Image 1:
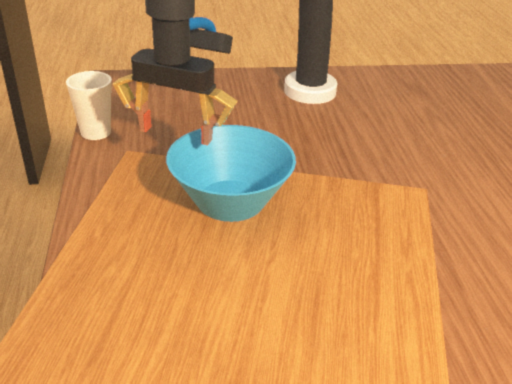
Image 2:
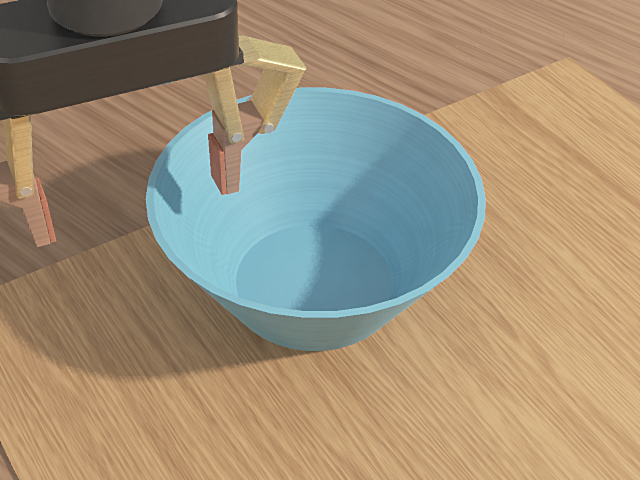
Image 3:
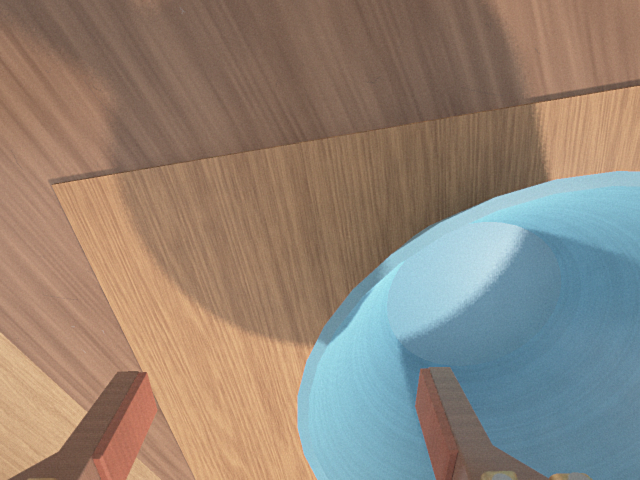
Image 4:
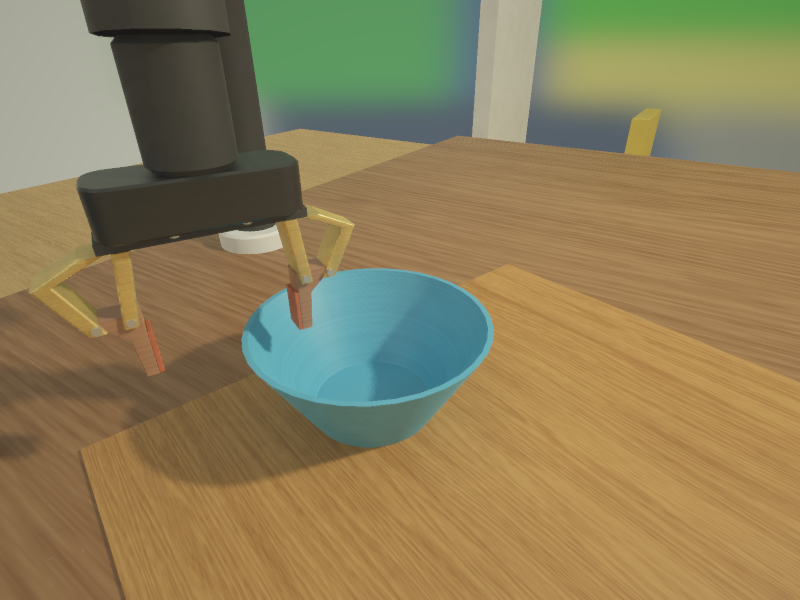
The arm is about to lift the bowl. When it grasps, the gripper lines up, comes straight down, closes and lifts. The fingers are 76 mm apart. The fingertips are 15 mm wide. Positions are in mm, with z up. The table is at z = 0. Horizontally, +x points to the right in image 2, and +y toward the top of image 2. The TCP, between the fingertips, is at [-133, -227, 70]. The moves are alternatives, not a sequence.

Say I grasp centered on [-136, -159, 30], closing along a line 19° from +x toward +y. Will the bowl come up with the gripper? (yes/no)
no

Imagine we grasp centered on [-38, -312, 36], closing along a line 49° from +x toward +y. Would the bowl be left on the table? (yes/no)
yes

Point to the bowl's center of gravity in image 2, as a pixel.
[314, 244]

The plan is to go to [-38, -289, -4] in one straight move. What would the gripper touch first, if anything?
The bowl

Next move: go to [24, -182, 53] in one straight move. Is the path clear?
No

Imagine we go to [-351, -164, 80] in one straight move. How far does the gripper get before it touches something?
About 113 mm
